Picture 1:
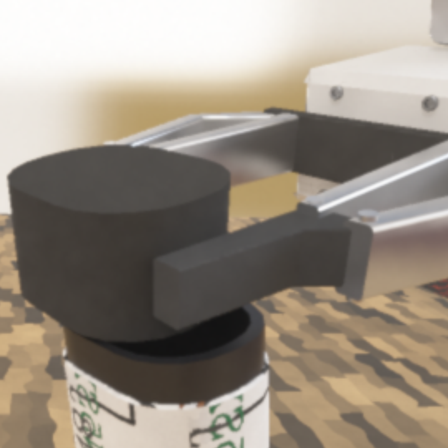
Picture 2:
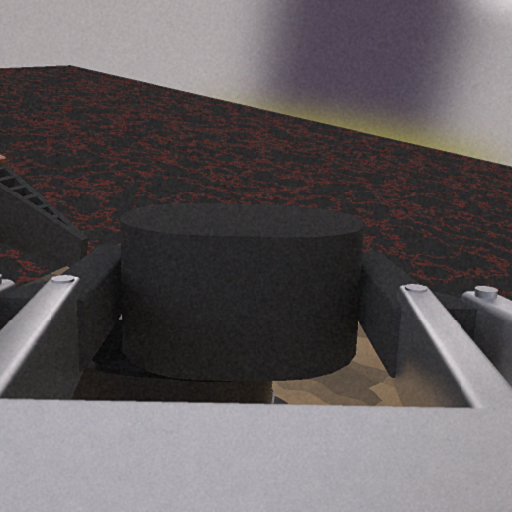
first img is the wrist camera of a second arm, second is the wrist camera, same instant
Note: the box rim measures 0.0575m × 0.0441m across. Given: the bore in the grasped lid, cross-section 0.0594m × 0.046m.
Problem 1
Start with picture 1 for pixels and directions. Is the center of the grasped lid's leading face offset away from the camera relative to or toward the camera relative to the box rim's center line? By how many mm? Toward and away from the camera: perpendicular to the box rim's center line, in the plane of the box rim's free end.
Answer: Away, 14.7 mm
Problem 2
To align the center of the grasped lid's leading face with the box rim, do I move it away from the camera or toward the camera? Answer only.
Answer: Toward
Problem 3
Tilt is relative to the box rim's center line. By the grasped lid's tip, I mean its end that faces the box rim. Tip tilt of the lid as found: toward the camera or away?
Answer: As found, the tip is tilted 3.8° away from the camera.
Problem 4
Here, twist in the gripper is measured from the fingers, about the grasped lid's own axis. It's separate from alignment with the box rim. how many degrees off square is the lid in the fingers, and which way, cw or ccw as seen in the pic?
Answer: 1.7° ccw
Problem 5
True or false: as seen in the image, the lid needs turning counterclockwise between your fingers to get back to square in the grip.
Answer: False
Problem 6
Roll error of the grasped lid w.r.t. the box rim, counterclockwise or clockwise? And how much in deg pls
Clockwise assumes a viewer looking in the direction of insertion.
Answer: Clockwise, 1.2°
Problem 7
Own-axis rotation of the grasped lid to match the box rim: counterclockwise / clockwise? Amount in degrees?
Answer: Counterclockwise, 1.2°
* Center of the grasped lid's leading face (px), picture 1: (116, 288)
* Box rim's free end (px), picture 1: (157, 315)
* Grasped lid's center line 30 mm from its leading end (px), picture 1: (113, 191)
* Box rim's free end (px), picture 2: (173, 344)
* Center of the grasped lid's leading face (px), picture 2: (239, 341)
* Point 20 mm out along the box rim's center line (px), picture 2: (179, 275)
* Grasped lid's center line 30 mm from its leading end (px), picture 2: (242, 235)
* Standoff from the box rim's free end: 2.8 mm
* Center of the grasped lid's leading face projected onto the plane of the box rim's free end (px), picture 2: (238, 351)
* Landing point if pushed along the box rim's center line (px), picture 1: (117, 297)
